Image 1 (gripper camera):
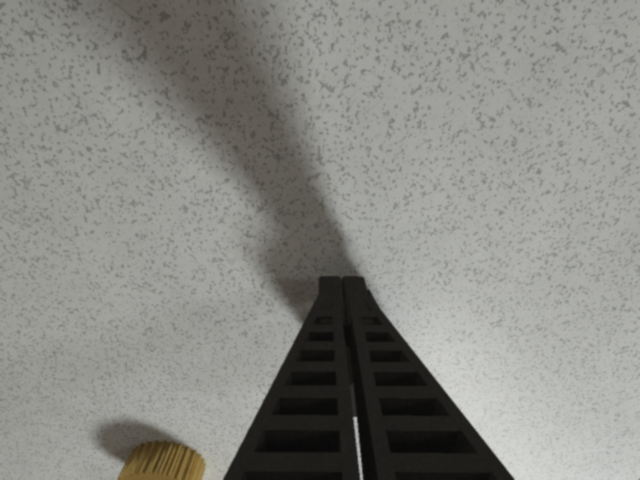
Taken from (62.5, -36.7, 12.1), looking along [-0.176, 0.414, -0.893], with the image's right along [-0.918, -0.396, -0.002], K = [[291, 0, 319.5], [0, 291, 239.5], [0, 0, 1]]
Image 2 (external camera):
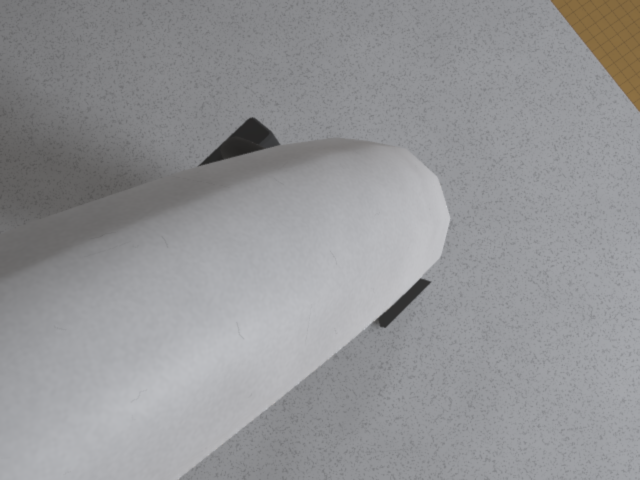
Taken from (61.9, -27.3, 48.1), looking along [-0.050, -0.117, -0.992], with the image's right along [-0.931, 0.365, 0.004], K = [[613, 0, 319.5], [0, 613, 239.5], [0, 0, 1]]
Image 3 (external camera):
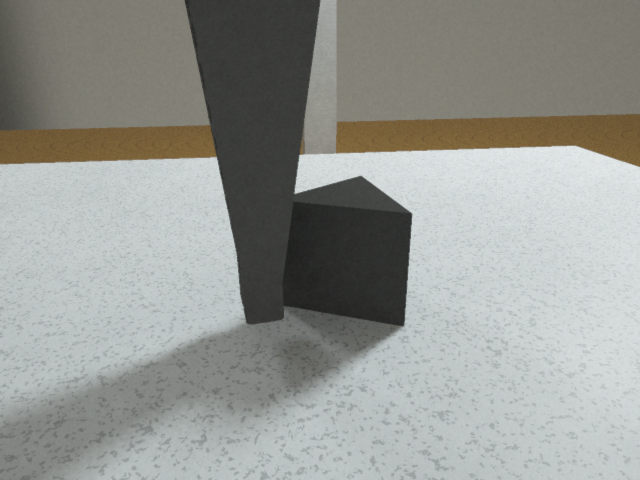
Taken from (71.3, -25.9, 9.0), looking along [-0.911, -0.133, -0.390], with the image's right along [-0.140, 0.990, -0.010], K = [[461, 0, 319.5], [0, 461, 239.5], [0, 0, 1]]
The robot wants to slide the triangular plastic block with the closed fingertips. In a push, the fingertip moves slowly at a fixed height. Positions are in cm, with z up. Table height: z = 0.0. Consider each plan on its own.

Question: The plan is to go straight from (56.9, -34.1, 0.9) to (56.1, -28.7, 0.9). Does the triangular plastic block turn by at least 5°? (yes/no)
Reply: yes

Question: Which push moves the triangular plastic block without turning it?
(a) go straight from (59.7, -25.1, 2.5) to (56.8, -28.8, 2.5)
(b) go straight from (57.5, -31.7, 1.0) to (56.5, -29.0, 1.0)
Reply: (b)
